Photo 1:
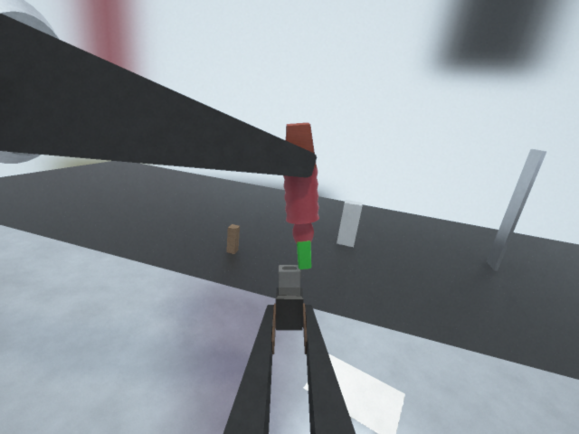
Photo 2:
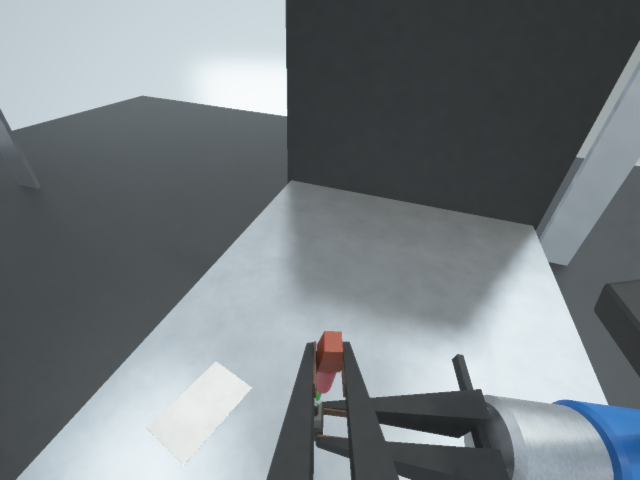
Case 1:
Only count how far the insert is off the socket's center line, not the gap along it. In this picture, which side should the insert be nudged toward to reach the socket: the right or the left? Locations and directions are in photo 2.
It should be nudged toward the left.

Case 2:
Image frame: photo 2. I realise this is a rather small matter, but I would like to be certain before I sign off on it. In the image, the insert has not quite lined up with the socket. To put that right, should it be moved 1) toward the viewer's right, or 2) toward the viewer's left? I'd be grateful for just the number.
2

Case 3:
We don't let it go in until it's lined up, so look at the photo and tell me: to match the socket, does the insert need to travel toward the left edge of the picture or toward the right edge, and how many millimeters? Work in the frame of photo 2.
Toward the left edge, 1.0 mm

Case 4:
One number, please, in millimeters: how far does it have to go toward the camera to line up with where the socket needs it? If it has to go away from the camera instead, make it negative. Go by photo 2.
+7.7 mm

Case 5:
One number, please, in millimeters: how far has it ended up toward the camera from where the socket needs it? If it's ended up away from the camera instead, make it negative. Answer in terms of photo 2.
-7.7 mm

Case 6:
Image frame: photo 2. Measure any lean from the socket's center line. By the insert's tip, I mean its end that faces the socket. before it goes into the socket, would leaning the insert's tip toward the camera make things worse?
no

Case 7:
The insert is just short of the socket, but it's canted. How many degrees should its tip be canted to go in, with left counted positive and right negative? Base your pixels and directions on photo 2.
-5°

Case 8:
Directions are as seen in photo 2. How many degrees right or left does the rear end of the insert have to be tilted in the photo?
5° left.

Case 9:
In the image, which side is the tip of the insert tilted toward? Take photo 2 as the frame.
Left
